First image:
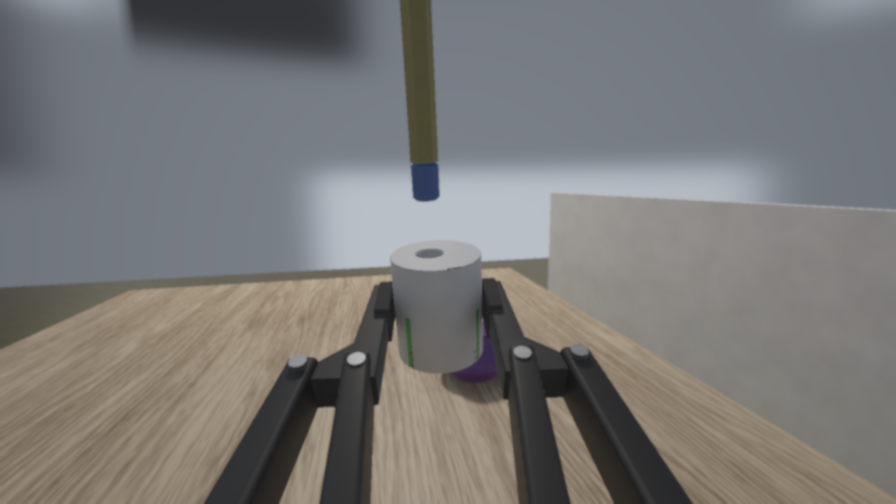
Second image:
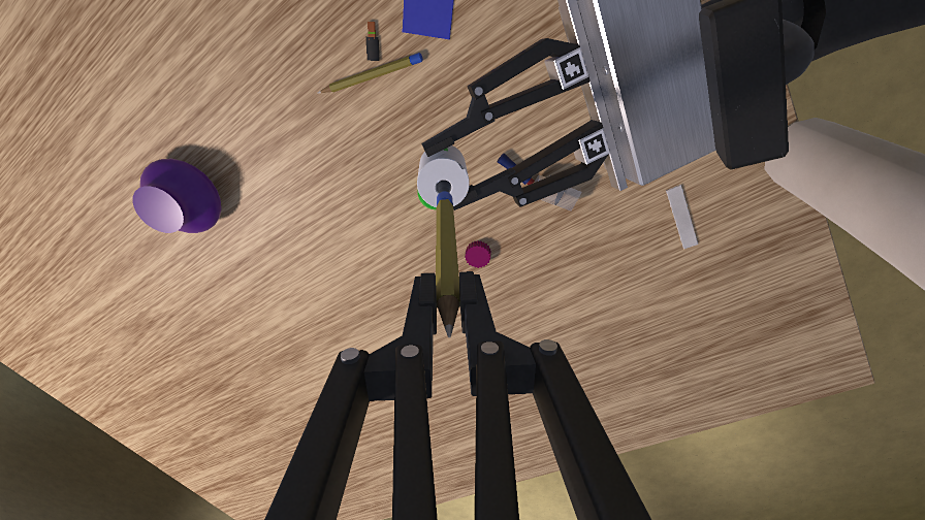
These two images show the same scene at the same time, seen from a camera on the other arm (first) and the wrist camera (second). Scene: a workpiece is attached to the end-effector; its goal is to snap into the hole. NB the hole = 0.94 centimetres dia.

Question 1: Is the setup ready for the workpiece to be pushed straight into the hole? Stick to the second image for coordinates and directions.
Yes. It's lined up and straight, so guide it straight in.
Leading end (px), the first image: [426, 199]
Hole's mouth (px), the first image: [429, 253]
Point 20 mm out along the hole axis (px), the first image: [426, 195]
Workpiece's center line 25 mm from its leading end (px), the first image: [422, 119]
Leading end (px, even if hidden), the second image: [444, 198]
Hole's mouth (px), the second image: [443, 187]
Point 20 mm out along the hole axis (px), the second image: [444, 199]
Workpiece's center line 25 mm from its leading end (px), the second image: [445, 215]
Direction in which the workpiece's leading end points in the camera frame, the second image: [-0.05, -0.48, 0.88]
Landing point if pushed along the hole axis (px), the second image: [444, 187]
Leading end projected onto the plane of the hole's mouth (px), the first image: [429, 253]
